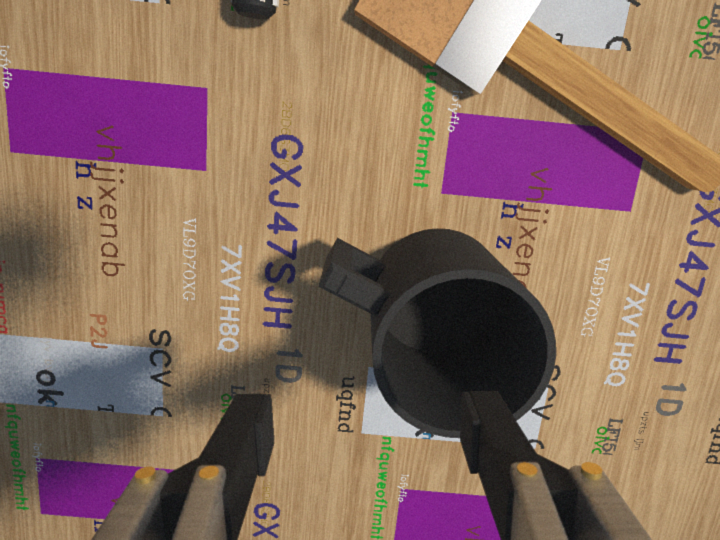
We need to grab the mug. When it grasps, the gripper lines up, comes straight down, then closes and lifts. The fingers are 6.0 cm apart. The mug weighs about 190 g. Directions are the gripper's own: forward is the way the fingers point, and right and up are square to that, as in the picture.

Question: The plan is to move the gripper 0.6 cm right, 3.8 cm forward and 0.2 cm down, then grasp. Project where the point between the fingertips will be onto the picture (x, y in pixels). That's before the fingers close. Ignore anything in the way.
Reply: (381, 368)

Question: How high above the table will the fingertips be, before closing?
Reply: 9.0 cm

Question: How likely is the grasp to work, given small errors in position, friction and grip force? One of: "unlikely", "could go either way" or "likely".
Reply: unlikely

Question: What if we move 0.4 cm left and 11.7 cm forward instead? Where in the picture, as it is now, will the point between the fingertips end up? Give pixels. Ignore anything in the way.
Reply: (358, 299)

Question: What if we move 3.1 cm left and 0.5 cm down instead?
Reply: (272, 433)

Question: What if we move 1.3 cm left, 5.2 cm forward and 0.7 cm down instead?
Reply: (334, 364)
